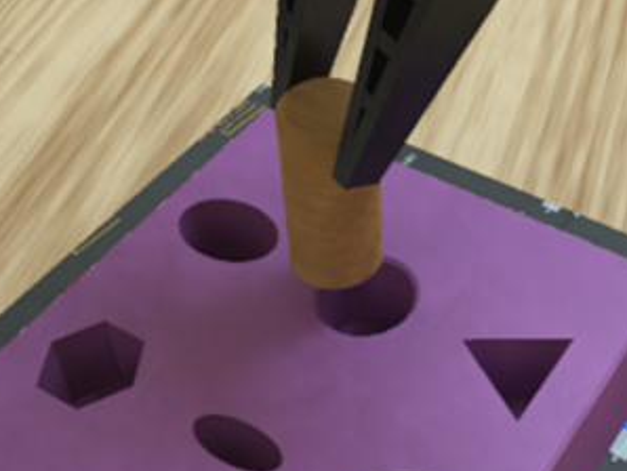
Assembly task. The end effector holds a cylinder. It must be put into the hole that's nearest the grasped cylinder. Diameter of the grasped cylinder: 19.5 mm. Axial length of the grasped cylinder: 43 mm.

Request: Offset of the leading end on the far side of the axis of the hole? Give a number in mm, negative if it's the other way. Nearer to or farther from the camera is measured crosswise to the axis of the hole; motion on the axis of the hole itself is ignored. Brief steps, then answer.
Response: Leading end at (337,258), hole at (365,294)
Gap along the axis ≈ 7.3 mm
Pushed straight in, it lands at (340,281)
Its miss has a component of 15.9 px to the far side
Scale that way ≈ 3.57 px/mm
Offset = 15.9 / 3.57 = 4.5 mm
So: 4.5
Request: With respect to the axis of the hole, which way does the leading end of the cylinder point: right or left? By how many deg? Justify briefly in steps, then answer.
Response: Leading end at (337,258)
30 mm back along its center line: (329,155)
If it were straight, that would be at (323,155)
The difference has a component of 5.8 px right
At about 5.18 px/mm, that's 5.8 / 5.18 = 1.1 mm
Its back end leans asin(1.1 / 30) = 2° that way, so its leading end points left
So: Left, 2°
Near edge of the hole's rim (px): (370,333)
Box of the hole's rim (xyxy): [315, 257, 415, 333]
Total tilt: 2°
